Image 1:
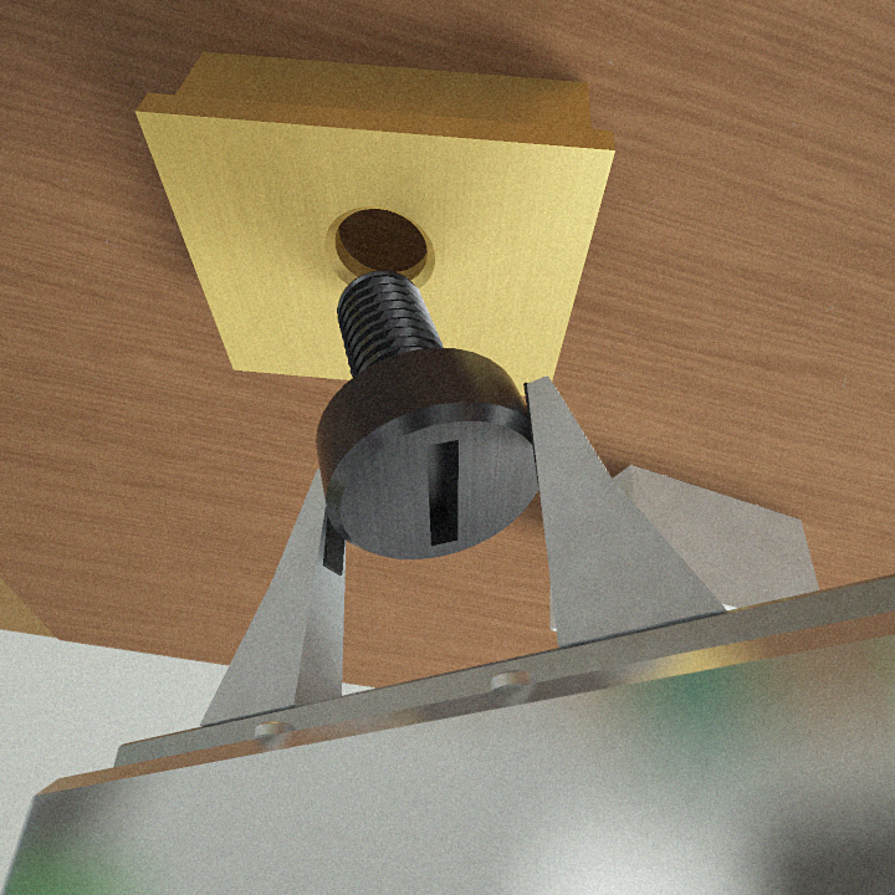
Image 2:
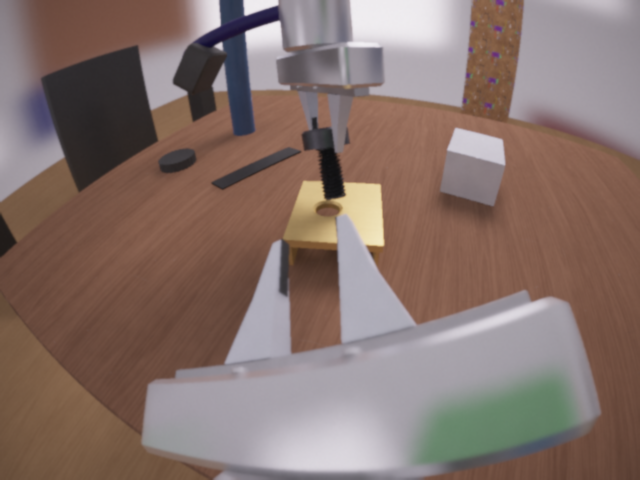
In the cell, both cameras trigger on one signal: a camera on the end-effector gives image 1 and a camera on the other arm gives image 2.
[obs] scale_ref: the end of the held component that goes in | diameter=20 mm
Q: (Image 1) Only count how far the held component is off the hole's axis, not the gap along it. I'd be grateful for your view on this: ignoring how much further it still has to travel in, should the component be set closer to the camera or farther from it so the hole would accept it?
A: closer

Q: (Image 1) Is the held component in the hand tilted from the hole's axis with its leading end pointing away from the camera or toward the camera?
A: Away

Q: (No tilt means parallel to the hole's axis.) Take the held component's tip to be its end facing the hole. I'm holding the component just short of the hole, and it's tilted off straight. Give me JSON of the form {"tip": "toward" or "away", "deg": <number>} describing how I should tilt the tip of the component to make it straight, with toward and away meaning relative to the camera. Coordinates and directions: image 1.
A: {"tip": "toward", "deg": 15}
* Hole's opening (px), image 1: [380, 255]
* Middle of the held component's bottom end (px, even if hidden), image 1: [379, 307]
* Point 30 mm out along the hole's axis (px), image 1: [358, 352]
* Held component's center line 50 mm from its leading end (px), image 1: [432, 464]
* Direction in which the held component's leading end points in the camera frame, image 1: [-0.26, -0.70, 0.67]
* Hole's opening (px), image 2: [327, 207]
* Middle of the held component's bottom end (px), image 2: [335, 197]
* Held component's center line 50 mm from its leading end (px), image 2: [325, 137]
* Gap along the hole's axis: 10 mm
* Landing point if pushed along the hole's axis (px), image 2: [335, 207]
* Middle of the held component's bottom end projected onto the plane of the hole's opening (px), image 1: [385, 276]
